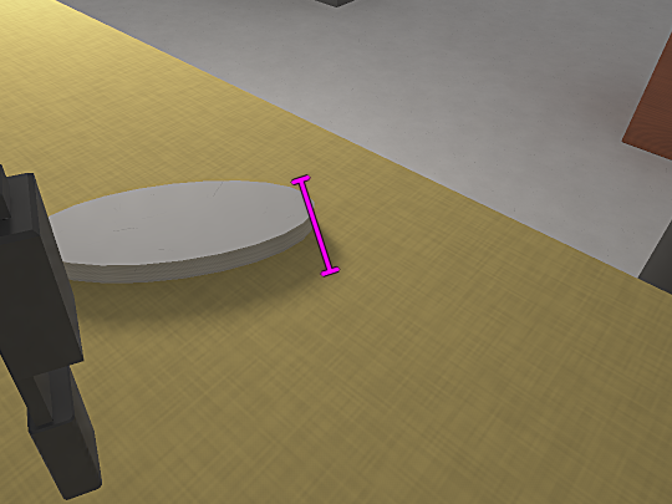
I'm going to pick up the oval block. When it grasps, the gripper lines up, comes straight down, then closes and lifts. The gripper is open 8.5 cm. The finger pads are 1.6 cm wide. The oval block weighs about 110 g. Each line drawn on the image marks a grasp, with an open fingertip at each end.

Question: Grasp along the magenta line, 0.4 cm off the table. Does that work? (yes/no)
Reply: no
